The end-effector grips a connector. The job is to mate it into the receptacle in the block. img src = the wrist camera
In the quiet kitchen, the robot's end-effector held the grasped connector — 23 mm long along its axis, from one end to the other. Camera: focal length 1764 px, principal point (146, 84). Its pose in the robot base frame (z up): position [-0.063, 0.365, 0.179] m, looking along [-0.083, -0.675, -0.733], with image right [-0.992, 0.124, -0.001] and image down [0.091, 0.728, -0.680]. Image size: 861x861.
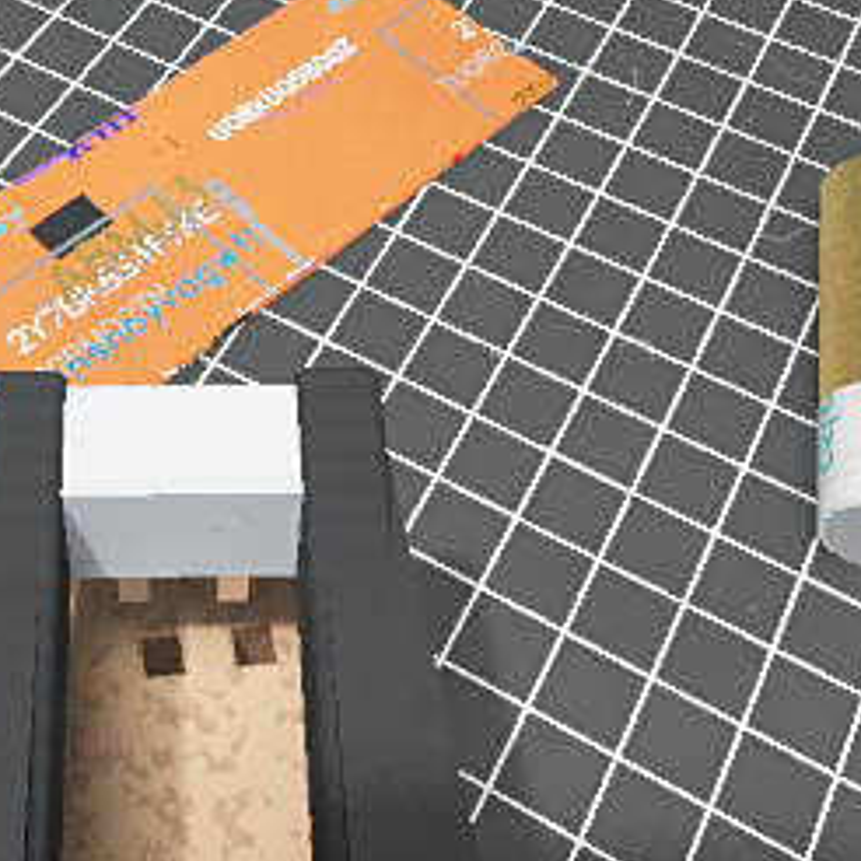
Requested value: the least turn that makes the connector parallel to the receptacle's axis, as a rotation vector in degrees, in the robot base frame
[0, -1, 0]
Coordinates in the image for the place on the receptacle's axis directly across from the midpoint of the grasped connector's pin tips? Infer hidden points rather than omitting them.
(211, 585)
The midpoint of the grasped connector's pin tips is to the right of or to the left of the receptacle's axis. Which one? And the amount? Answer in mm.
2 mm left
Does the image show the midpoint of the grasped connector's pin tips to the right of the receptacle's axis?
no
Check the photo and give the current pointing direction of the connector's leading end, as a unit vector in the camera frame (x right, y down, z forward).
[0.02, 0.68, 0.74]
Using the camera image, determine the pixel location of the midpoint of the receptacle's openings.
(208, 648)
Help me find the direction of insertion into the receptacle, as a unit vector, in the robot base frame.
[0.00, 0.00, -1.00]
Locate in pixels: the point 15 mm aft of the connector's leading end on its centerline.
(182, 494)
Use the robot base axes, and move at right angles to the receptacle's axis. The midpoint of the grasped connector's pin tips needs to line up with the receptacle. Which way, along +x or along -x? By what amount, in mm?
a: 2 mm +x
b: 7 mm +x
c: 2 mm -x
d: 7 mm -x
c
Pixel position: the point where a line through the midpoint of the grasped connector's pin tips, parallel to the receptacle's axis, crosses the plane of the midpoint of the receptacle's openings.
(181, 649)
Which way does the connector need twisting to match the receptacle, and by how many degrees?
Counterclockwise, 7°
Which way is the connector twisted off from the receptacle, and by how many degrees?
Clockwise, 7°
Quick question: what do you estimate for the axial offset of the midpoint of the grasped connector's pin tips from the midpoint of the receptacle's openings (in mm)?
11
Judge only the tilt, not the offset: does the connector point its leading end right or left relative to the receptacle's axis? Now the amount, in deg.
1° right
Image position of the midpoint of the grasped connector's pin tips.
(183, 587)
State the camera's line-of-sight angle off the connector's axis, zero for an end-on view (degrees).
27
